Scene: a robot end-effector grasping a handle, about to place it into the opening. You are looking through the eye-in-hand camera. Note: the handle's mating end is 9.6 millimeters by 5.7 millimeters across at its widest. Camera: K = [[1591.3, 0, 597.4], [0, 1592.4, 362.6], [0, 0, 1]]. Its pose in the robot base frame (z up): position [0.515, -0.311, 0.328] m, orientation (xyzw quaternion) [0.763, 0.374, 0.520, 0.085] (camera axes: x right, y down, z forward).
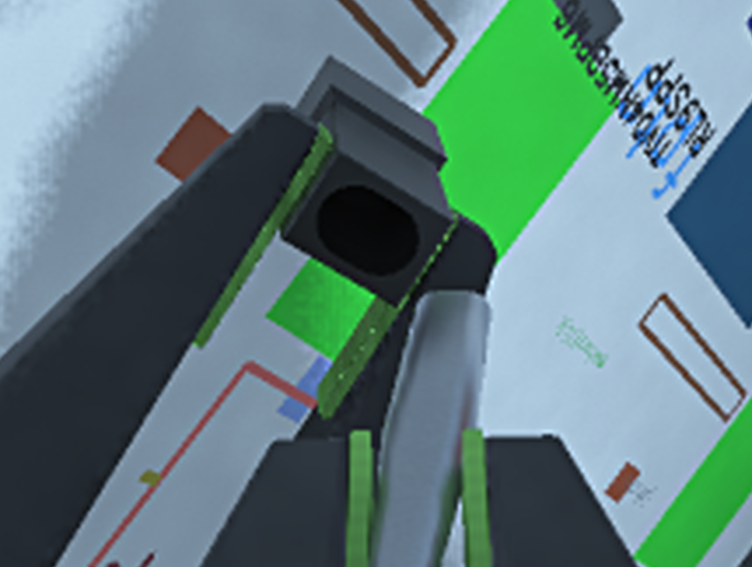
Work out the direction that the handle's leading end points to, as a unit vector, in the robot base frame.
[0.63, 0.48, -0.61]

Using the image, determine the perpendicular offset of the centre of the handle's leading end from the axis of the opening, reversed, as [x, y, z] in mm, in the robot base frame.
[-8.5, -3.3, -9.0]

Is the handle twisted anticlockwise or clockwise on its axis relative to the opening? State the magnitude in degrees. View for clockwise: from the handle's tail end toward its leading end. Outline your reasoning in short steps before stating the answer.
Across its leading end, its midline runs from [433, 302] to [477, 303]
Matched to the opening, that would run from [436, 291] to [473, 315]
So it's rolled about 34° anticlockwise
Answer: Anticlockwise, 34 degrees

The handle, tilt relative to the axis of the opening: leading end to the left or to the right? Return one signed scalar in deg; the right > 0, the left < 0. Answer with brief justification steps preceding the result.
Leading end at [455, 303]
50 mm back along its center line: [423, 465]
If it were straight, that would be at [497, 452]
The difference has a component of 74.6 px to the left
At about 10.13 px/mm, that's 74.6 / 10.13 = 7.4 mm
Its tail end leans asin(7.4 / 50) = 9° that way, so its leading end points to the right
Answer: 9

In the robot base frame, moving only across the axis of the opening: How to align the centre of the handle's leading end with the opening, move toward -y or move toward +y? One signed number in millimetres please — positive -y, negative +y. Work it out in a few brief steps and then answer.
Move to the right ≈ -9.2 mm, along [0.16, 0.81, 0.56]
Move further from the camera ≈ -9.0 mm, along [0.78, -0.45, 0.43]
y: -9.2 × 0.81 + -9.0 × -0.45 = -3.4 mm
Answer: 3.4

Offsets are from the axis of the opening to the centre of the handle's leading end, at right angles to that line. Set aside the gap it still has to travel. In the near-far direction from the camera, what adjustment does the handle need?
Move it nearer the camera.

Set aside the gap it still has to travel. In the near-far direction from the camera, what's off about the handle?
It's too far from the camera.
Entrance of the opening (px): [368, 231]
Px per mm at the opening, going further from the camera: 7.4
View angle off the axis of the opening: 15 degrees
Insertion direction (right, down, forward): [-0.17, -0.33, 0.93]
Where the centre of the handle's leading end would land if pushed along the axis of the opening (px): [449, 281]
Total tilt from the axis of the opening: 8 degrees
